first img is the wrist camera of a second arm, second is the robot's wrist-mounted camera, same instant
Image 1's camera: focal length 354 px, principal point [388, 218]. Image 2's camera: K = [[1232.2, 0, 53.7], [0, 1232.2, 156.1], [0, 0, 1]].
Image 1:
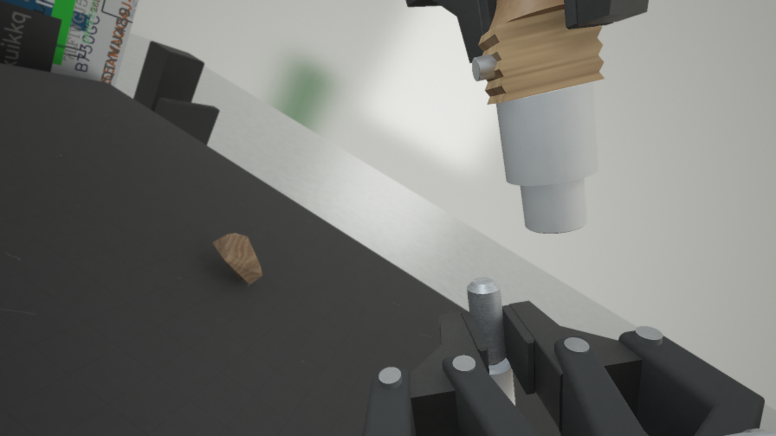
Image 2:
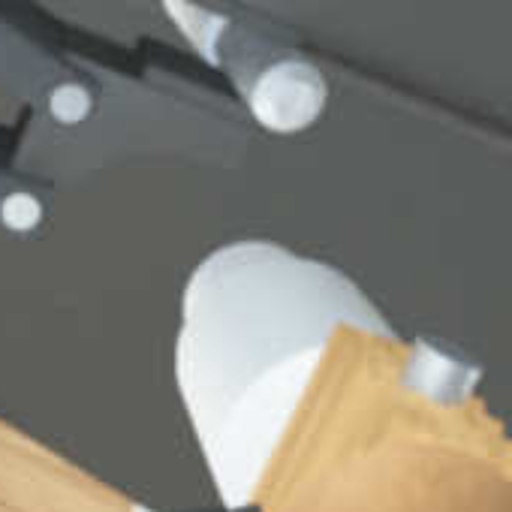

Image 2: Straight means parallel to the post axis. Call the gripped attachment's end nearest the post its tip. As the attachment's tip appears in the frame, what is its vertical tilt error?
Tip tilted down
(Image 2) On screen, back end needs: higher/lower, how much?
Lower, 6°
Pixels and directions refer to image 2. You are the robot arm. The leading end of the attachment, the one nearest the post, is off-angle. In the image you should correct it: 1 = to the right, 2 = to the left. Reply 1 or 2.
2
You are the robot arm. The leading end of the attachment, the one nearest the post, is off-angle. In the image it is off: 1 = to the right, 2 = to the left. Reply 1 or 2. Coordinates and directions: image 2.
1
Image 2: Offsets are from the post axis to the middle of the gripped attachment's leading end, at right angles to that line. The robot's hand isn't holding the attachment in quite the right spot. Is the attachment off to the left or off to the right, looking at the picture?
It's off to the left.
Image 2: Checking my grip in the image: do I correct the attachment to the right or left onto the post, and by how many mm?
Right, 7.3 mm
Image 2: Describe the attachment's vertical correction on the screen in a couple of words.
Move it up
